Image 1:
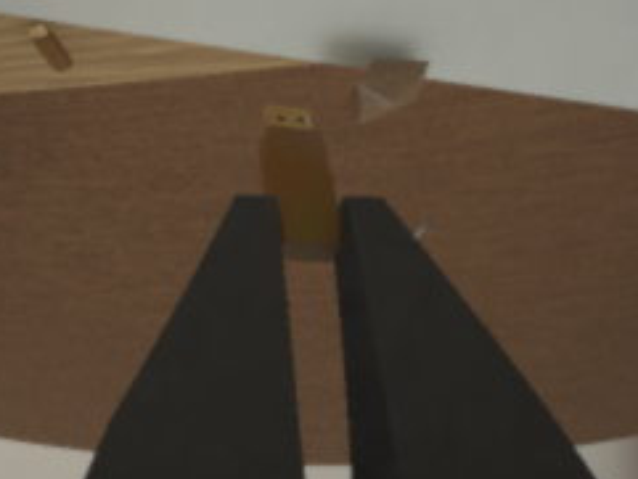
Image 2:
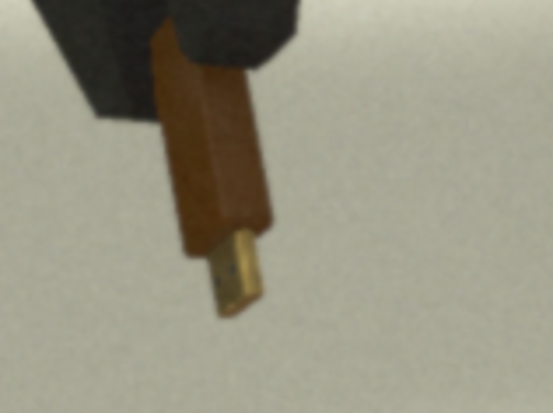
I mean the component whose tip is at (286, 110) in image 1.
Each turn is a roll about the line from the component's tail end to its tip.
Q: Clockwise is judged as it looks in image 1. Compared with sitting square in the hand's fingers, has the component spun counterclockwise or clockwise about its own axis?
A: clockwise
